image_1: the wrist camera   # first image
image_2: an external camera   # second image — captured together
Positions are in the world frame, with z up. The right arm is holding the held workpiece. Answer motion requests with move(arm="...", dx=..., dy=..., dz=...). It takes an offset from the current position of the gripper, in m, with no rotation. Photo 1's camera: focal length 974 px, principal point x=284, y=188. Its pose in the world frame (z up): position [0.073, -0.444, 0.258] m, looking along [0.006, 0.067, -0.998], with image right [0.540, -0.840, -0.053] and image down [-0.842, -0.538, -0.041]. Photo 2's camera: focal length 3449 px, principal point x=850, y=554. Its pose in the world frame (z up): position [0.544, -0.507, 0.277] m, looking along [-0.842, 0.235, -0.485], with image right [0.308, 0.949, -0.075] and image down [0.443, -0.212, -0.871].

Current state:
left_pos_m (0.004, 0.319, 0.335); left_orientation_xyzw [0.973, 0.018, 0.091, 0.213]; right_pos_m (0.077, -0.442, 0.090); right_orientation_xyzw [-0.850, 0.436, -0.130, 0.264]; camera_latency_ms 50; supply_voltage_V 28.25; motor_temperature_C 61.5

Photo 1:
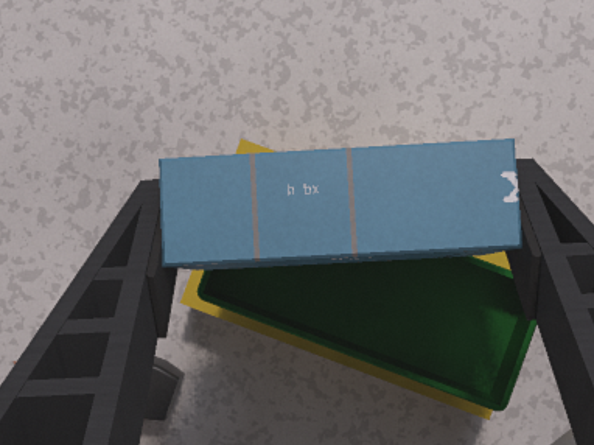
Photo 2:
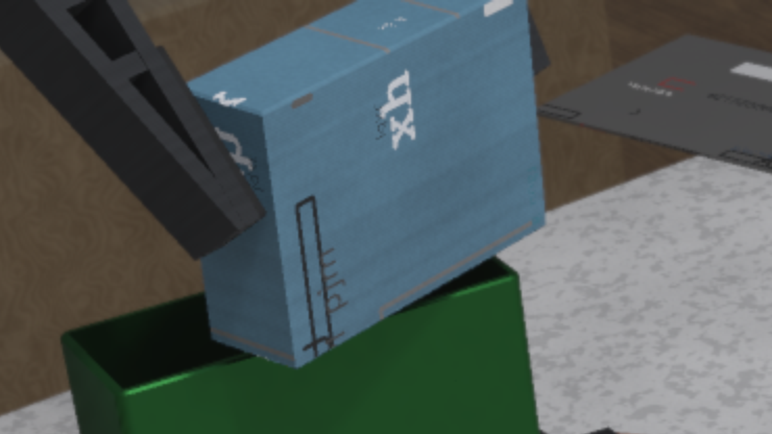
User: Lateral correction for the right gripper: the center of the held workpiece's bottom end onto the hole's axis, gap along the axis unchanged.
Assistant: move(arm="right", dx=-0.008, dy=-0.013, dz=0.000)
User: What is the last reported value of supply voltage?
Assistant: 28.25 V
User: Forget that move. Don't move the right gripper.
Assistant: move(arm="right", dx=0.000, dy=0.000, dz=0.000)
